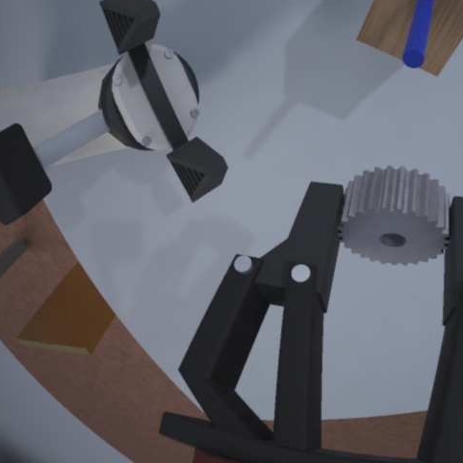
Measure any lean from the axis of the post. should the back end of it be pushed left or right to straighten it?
left
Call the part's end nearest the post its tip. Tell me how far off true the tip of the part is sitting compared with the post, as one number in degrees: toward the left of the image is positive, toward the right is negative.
4°
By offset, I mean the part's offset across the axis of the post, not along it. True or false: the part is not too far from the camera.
False
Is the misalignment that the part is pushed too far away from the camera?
Yes
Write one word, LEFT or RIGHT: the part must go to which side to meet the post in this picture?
LEFT
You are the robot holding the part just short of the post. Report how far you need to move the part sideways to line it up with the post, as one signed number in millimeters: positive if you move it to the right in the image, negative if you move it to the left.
-4 mm
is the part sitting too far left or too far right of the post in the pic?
too far right
